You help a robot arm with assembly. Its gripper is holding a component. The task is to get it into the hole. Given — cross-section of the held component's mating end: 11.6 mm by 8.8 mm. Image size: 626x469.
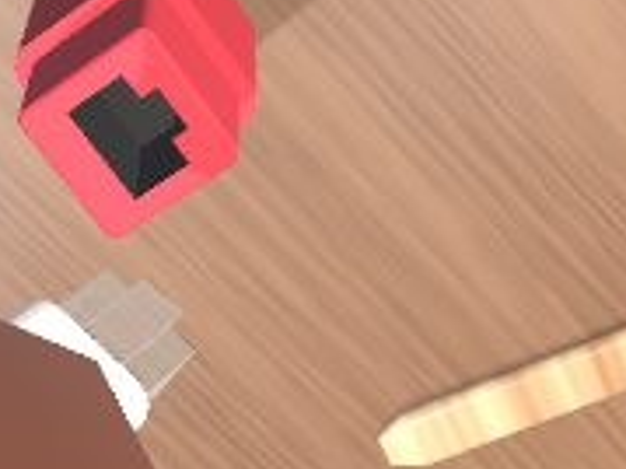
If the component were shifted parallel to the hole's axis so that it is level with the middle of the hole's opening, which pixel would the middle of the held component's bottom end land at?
(144, 229)
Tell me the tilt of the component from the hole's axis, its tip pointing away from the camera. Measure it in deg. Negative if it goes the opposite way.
3
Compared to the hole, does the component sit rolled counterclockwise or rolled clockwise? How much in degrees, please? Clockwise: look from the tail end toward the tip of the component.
19° counterclockwise
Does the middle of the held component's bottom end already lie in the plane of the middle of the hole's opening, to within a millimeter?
No
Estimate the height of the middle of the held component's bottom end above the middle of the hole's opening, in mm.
23
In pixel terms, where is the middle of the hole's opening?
(128, 138)
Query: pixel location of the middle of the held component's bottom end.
(134, 330)
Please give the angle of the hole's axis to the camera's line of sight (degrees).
22
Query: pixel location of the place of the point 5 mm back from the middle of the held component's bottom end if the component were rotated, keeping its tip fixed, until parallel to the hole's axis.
(132, 355)
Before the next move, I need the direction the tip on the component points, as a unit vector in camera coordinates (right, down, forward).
[0.47, -0.39, 0.79]
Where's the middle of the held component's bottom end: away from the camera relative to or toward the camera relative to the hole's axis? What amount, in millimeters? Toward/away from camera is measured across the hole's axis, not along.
10 mm away
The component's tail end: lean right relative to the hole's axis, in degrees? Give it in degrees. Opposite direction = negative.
-23
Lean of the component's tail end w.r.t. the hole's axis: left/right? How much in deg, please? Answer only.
23° left
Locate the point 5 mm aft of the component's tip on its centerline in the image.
(112, 348)
